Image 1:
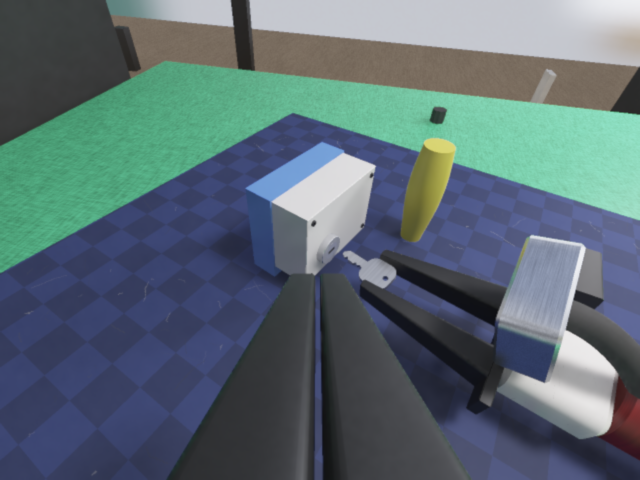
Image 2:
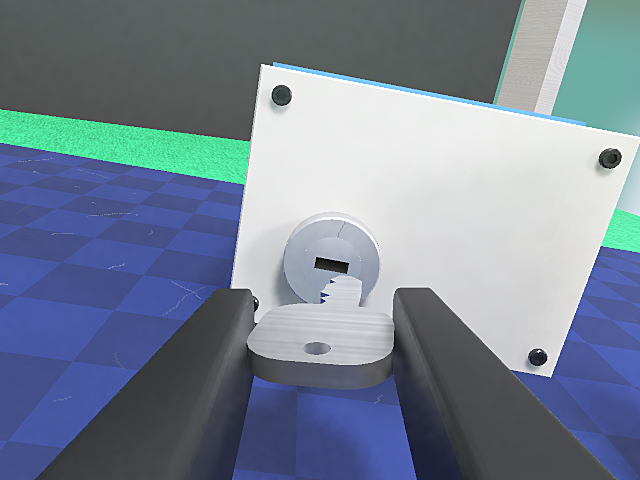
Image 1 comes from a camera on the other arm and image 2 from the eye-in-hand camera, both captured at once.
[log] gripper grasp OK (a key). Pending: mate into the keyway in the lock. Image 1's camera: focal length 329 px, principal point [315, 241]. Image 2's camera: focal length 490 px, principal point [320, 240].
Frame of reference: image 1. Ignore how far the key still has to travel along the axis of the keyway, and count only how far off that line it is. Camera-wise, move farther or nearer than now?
Nearer
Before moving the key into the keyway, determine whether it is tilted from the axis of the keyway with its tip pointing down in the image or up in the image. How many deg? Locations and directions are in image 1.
4° up
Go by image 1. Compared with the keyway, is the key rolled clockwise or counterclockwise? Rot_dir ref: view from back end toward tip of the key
counterclockwise
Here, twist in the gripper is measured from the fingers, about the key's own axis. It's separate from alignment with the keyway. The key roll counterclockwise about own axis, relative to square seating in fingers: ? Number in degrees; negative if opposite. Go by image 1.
0
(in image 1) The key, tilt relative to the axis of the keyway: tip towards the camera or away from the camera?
away
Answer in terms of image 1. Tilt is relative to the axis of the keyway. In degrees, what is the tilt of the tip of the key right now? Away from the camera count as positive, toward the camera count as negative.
+7°
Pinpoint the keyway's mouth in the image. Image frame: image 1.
[331, 250]
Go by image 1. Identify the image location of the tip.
[344, 253]
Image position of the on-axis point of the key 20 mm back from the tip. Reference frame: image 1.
[366, 267]
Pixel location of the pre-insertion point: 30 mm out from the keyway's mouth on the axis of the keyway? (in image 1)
[367, 270]
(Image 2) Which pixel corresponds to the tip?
[345, 281]
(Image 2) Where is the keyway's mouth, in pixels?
[331, 265]
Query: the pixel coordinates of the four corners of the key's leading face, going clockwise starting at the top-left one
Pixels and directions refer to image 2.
[339, 275], [350, 275], [350, 287], [339, 286]
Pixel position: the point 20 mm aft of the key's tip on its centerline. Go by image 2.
[331, 317]
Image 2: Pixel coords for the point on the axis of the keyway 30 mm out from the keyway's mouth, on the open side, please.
[328, 326]
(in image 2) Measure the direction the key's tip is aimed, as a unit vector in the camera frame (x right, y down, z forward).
[0.16, -0.23, 0.96]
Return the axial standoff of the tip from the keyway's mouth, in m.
0.0090
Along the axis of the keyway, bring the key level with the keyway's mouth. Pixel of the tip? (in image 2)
[344, 266]
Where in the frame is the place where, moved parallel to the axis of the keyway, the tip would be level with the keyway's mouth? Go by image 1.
[333, 247]
